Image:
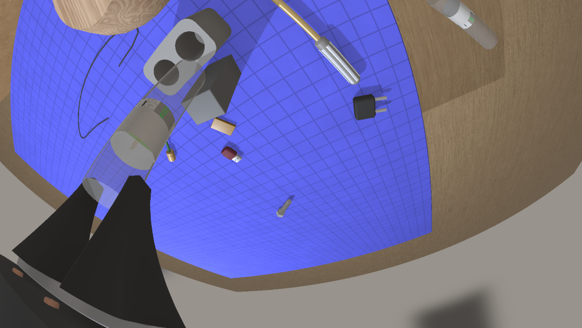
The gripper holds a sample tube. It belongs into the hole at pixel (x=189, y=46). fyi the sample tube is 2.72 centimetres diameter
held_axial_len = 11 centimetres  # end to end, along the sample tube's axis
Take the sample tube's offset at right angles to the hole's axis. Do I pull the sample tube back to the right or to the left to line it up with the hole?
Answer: left
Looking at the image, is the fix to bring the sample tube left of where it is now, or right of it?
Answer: The fix is to bring it left.
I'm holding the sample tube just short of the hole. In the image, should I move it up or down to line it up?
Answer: up
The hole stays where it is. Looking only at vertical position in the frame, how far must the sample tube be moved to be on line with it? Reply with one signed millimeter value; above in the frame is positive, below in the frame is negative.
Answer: +14 mm
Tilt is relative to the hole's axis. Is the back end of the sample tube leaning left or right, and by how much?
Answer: Left, 3°
